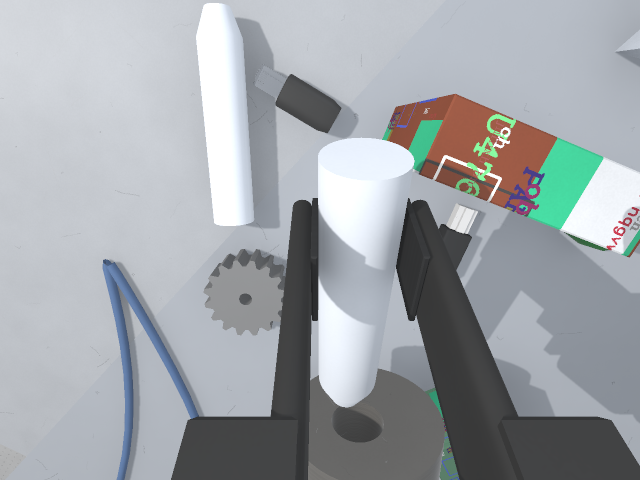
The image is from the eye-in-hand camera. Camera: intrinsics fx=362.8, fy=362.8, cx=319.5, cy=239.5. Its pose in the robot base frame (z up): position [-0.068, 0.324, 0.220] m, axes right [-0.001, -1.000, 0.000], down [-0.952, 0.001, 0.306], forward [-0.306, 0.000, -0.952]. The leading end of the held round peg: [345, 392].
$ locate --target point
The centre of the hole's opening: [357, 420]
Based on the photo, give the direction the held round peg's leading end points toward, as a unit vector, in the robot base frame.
[-0.93, 0.00, -0.36]

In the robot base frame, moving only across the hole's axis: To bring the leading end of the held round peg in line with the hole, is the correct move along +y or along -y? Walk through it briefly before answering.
Move right ≈ 5.6 mm, along [0.00, -0.99, 0.11]
Move farther from the camera ≈ 2.9 mm, along [0.00, -0.11, -0.99]
y: 5.6 × -0.99 + 2.9 × -0.11 = -5.9 mm
So: -y

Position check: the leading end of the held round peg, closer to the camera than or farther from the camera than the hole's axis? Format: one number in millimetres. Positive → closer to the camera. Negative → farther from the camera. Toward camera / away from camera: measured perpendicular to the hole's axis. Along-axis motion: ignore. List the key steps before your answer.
Leading end at [345, 392], hole at [357, 420]
Gap along the axis ≈ 17.6 mm
Pushed straight in, it lands at [344, 424]
Its miss has a component of 5.0 px closer to the camera
Scale that way ≈ 1.73 px/mm
Offset = 5.0 / 1.73 = 2.9 mm
So: +2.9

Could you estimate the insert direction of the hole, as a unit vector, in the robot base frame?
[-1.00, 0.00, 0.00]

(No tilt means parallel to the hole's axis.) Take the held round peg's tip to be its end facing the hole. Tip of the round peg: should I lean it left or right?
Right.

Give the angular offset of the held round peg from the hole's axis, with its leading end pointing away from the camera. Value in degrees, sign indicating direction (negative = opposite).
+21

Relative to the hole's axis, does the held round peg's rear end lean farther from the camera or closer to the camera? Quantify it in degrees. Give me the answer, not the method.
21° closer

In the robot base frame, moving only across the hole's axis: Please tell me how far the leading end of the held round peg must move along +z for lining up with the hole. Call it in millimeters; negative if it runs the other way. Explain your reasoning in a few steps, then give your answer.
Move right ≈ 5.6 mm, along [0.00, -0.99, 0.11]
Move farther from the camera ≈ 2.9 mm, along [0.00, -0.11, -0.99]
z: 5.6 × 0.11 + 2.9 × -0.99 = -2.3 mm
So: -2.3

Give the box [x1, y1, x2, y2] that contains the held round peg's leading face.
[330, 378, 360, 407]

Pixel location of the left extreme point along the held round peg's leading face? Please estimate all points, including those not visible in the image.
[330, 390]

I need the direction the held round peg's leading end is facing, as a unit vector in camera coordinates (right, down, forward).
[0.00, 0.78, 0.62]

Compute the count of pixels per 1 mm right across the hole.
2.2

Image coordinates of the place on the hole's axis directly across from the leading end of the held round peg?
[358, 388]

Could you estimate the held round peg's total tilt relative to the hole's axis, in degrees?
21
